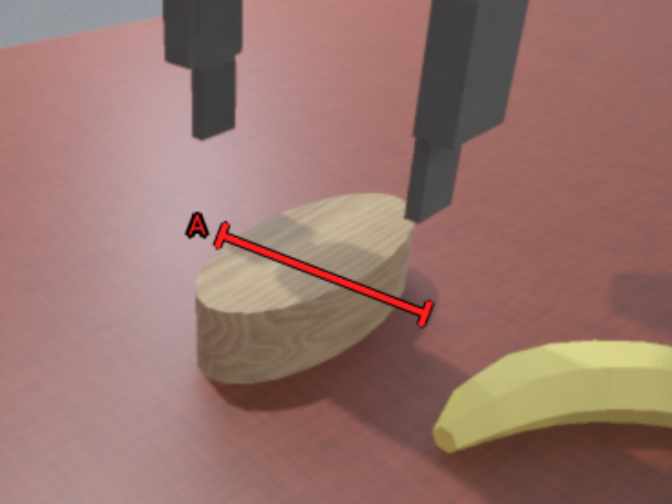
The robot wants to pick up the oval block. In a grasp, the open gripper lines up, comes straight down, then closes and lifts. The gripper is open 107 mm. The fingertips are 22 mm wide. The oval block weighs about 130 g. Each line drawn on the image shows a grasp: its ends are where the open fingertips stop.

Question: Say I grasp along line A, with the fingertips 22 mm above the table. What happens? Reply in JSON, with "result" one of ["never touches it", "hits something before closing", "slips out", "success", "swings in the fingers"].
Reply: {"result": "success"}
